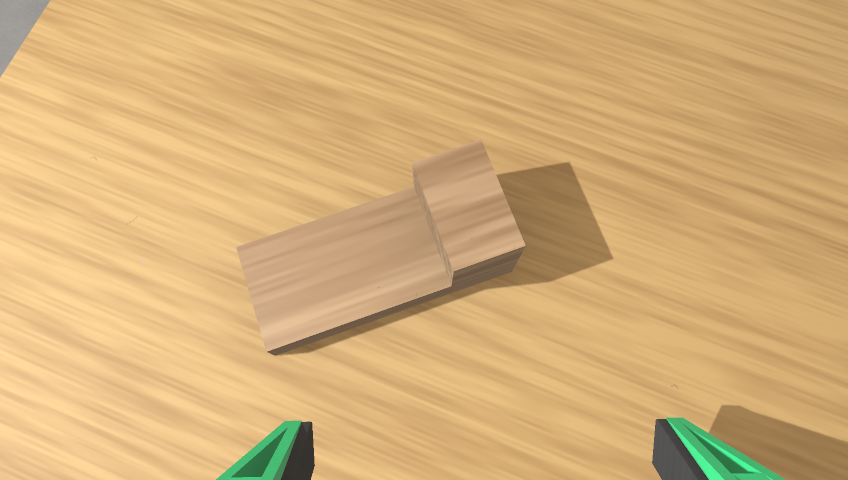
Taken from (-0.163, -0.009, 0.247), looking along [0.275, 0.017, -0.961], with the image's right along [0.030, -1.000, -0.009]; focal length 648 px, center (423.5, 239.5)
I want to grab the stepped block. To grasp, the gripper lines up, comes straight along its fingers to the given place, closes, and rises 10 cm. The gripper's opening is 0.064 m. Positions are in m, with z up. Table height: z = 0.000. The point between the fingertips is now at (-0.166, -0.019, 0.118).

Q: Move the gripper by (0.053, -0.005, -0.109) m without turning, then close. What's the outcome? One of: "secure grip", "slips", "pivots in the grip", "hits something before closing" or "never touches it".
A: hits something before closing

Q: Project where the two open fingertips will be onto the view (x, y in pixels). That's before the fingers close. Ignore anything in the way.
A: (388, 287) and (559, 286)

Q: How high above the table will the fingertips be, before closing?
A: 0.009 m

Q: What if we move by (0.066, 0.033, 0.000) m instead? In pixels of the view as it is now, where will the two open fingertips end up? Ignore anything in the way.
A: (186, 119) and (479, 116)

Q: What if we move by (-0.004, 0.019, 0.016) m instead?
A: (178, 468) and (568, 465)

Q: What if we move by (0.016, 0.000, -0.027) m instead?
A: (337, 367) and (608, 364)
